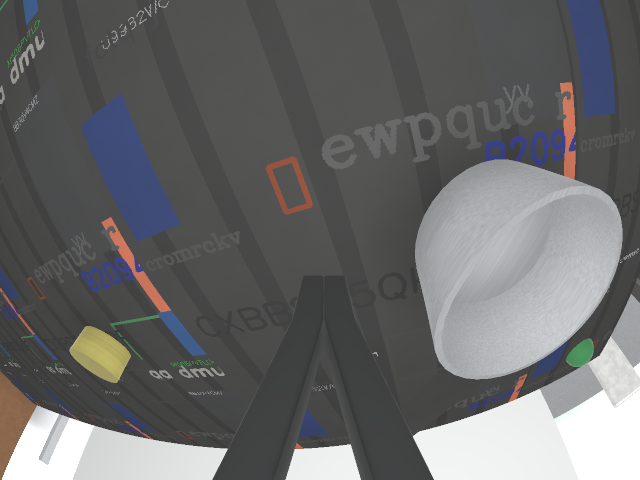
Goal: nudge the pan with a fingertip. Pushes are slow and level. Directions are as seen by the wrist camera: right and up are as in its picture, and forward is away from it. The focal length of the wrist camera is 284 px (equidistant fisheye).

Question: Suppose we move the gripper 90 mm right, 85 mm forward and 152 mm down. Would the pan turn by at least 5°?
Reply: Yes

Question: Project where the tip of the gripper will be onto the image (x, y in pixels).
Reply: (423, 435)

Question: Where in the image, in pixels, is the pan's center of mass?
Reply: (500, 276)

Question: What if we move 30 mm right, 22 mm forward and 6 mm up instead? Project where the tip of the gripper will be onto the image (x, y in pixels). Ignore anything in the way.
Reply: (384, 270)

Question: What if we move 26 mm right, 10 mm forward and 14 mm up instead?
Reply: (382, 254)

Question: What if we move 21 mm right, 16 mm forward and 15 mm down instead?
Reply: (368, 315)

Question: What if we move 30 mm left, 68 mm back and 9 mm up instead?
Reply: (160, 307)
